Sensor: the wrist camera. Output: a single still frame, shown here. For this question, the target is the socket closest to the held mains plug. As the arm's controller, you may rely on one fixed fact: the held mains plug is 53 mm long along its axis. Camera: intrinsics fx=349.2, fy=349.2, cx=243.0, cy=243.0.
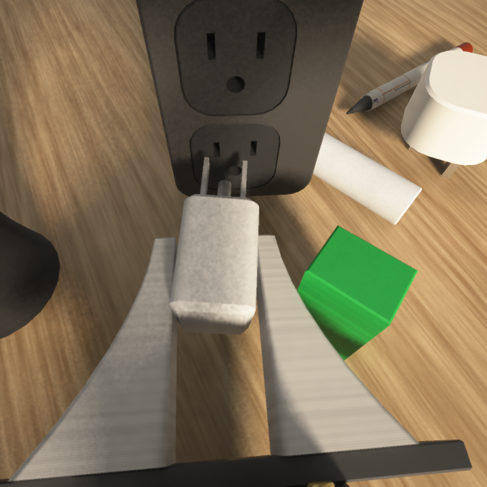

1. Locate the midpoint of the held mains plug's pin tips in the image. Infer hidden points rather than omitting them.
[225, 173]
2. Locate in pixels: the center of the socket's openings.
[235, 159]
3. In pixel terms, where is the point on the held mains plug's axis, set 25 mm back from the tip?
[220, 236]
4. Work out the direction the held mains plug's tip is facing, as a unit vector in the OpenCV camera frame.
[0.05, -0.90, 0.43]
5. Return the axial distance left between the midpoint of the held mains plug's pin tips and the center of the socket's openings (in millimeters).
5
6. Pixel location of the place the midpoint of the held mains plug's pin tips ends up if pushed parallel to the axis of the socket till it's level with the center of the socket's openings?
[224, 161]
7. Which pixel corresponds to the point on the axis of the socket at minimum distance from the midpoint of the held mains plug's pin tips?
[236, 171]
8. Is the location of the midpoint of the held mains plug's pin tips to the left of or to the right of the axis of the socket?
Left
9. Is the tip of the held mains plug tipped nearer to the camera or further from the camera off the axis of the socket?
Nearer
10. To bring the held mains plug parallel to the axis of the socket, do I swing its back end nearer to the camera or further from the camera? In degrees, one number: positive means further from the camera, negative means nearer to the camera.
-5
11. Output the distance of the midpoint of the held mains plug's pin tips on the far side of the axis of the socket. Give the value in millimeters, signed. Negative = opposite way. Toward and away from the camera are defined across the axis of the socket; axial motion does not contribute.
+1
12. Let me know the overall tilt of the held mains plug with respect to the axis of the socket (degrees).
9
